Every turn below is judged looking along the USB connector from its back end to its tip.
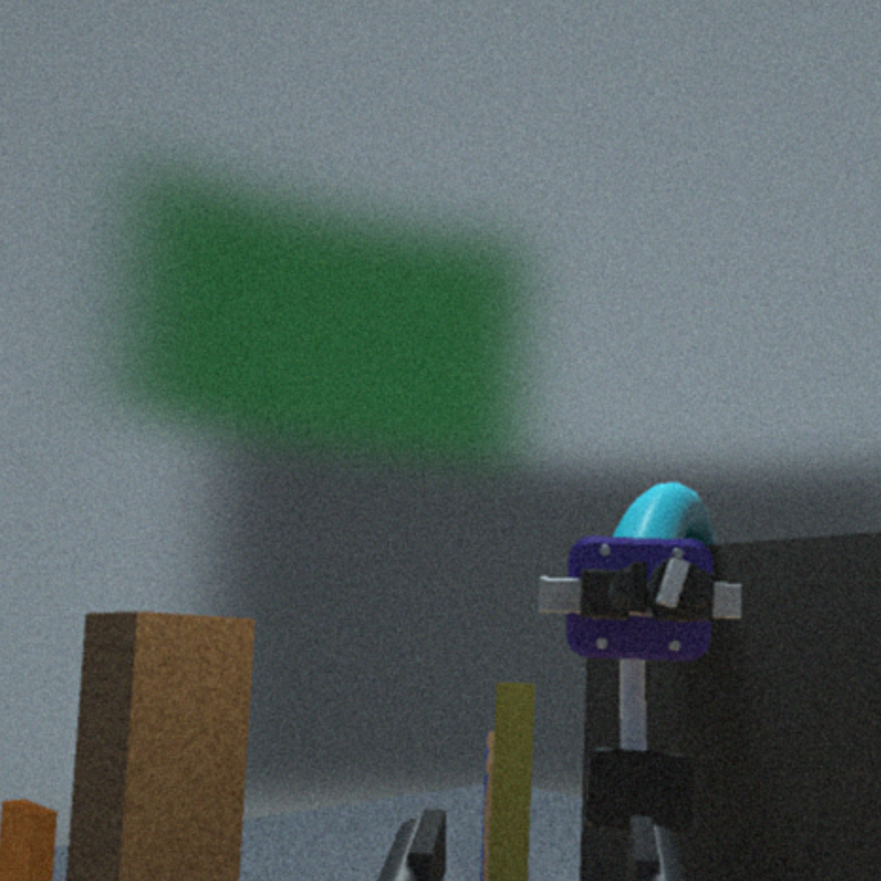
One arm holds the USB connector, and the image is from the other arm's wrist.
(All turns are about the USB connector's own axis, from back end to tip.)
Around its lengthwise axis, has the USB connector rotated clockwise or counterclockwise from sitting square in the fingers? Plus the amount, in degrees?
16° counterclockwise
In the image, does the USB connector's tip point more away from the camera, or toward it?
toward
